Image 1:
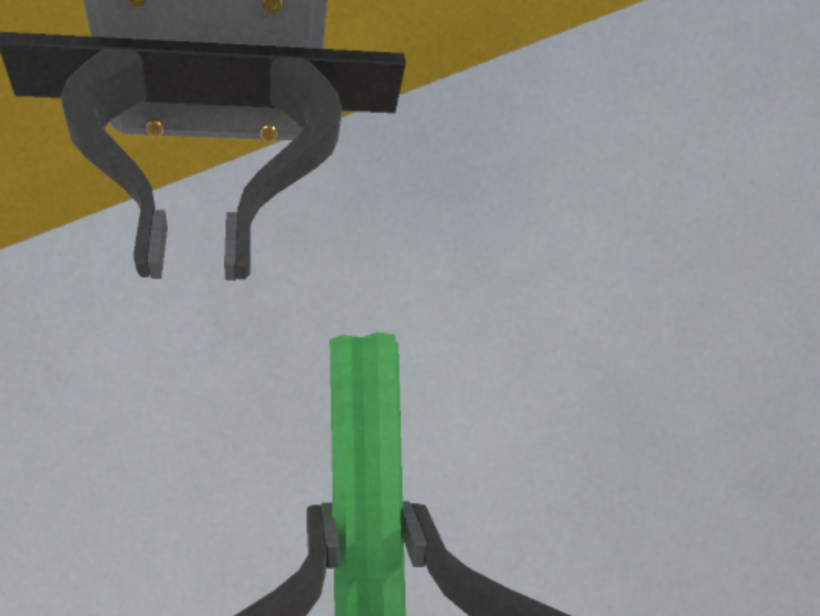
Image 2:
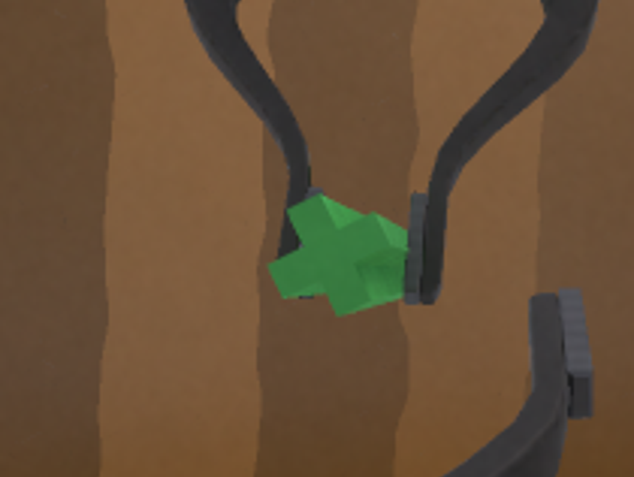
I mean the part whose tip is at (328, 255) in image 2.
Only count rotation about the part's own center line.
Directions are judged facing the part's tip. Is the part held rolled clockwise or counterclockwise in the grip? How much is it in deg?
Counterclockwise, 29°
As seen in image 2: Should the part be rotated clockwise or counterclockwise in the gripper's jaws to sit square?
Clockwise
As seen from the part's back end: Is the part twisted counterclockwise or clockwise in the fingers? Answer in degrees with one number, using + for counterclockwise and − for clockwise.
-29
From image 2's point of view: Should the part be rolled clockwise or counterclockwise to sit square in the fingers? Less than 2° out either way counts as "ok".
Clockwise
